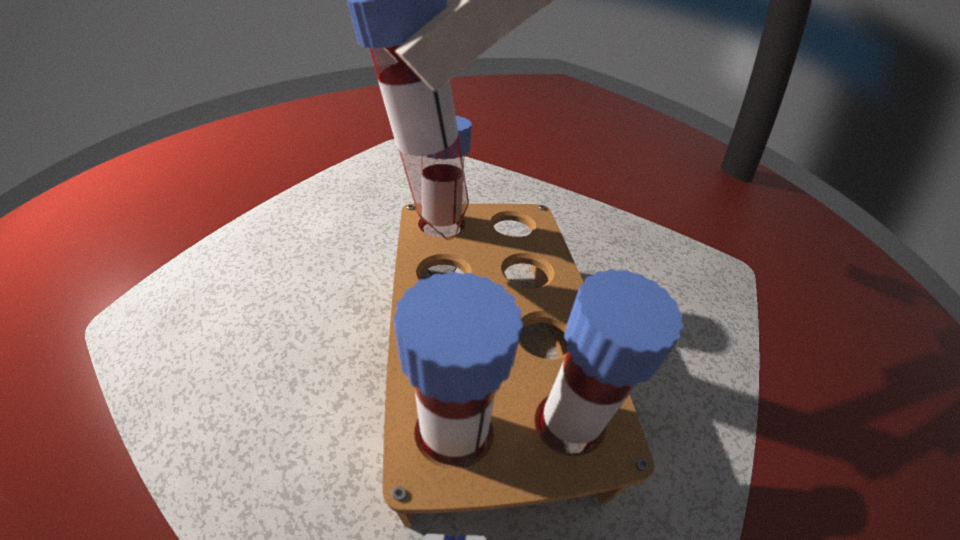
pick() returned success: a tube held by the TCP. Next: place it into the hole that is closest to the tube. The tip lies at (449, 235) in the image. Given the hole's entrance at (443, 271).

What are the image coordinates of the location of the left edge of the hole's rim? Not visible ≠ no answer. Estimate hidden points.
(420, 270)
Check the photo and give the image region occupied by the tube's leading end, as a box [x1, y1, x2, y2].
[443, 230, 455, 240]
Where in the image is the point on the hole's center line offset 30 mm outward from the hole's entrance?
(444, 221)
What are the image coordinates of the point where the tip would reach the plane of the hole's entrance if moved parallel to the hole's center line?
(449, 269)
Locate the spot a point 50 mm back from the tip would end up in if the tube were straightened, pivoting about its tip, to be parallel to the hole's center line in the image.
(453, 135)
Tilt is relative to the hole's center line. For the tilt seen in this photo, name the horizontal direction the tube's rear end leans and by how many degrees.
Left, 10°
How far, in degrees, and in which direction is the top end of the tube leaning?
10° to the left
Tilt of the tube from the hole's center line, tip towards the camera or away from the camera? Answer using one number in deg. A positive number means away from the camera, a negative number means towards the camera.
13
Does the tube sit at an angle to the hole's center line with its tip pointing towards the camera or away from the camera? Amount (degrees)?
Away, 13°
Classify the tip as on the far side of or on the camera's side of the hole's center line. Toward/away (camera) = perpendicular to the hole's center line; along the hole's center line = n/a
Far side
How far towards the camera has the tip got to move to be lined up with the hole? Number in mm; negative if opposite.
2
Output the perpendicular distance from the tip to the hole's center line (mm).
3 mm
